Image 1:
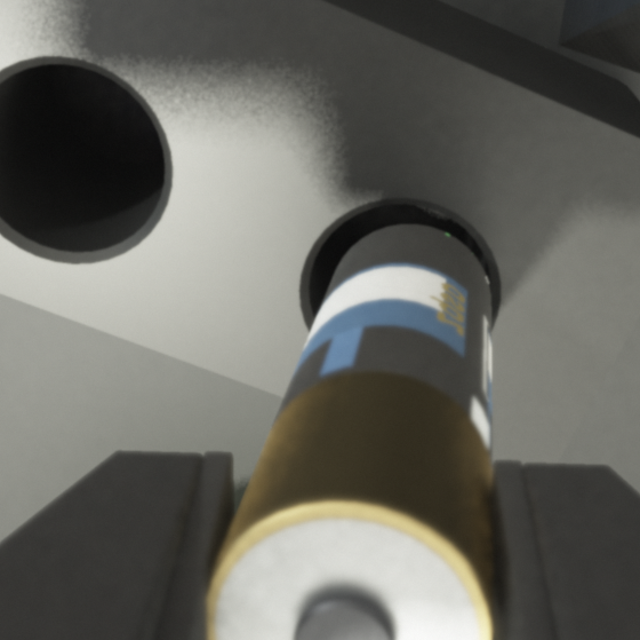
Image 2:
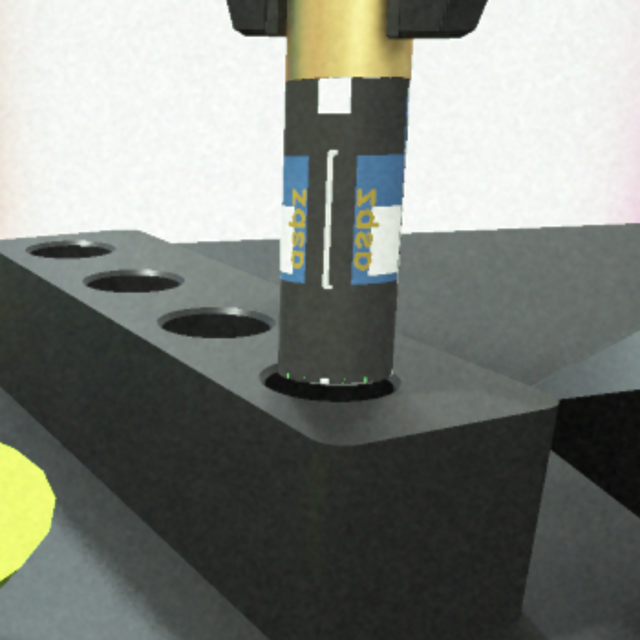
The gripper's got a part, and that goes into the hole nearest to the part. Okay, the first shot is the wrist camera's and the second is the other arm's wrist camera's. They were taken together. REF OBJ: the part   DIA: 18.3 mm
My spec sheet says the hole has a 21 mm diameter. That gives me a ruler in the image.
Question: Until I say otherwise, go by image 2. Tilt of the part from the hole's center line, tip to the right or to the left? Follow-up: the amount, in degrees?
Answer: right, 2°
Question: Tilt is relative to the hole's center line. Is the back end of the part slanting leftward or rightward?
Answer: It slants leftward.
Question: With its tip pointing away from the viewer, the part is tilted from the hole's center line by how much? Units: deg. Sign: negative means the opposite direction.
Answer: -6
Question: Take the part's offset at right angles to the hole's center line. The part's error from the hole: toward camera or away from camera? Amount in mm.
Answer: Toward camera, 0.9 mm.
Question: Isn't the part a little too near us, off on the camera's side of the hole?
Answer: Yes
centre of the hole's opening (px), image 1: (400, 295)
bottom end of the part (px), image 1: (410, 301)
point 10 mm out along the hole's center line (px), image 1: (401, 331)
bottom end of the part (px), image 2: (334, 374)
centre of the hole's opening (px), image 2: (329, 378)
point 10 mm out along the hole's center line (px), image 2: (333, 318)
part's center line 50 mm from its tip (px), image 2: (349, 31)
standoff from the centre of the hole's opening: 1.1 mm
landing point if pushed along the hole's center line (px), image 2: (334, 380)
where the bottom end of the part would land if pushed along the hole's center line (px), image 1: (410, 298)
